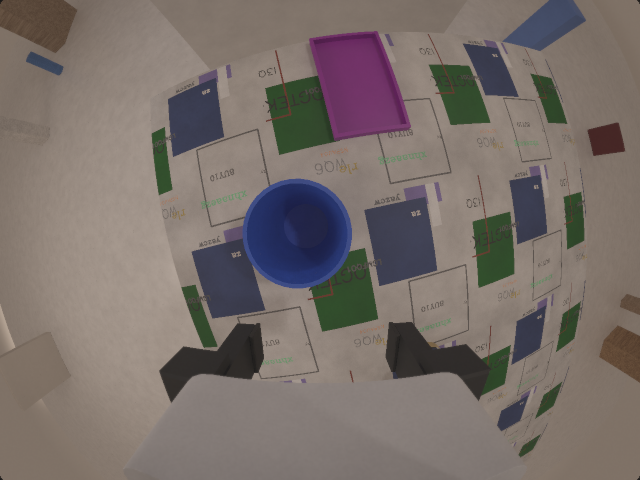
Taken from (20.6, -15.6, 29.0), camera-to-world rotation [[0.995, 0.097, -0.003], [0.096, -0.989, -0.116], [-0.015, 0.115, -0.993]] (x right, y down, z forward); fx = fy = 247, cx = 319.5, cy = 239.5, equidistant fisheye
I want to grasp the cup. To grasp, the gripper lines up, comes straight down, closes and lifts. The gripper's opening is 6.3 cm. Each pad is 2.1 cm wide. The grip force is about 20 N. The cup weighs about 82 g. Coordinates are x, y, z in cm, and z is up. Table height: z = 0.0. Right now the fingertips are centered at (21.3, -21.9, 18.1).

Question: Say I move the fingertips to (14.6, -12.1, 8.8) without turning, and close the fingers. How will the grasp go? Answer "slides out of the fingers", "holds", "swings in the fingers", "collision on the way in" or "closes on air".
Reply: closes on air

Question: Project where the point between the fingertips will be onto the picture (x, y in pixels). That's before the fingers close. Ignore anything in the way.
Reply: (256, 164)

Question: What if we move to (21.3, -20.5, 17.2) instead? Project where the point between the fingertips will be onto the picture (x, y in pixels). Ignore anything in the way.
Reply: (327, 309)

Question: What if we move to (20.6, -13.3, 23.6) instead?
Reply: (333, 112)
